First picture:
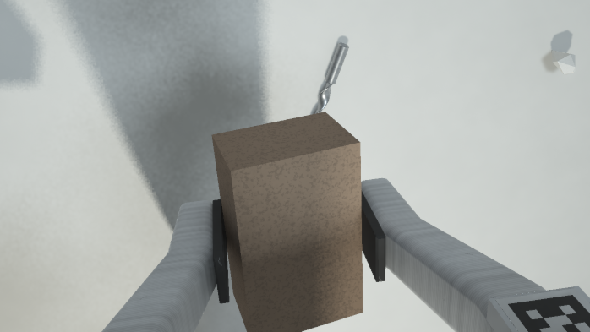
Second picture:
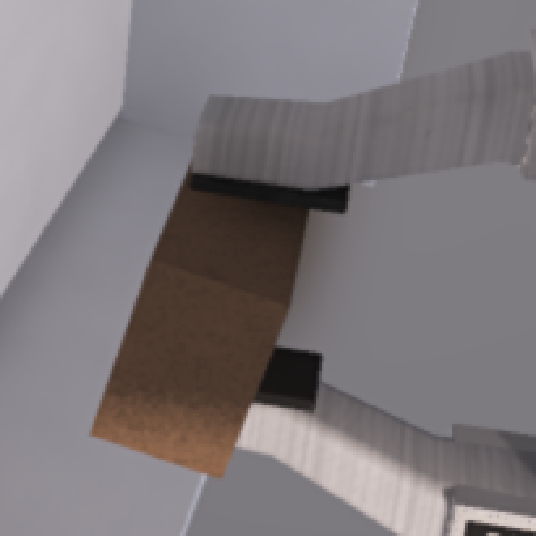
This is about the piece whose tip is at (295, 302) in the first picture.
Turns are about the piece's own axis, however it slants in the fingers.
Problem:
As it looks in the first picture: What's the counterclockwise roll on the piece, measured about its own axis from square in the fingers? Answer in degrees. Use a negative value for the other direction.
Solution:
11

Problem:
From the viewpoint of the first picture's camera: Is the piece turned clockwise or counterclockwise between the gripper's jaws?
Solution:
counterclockwise
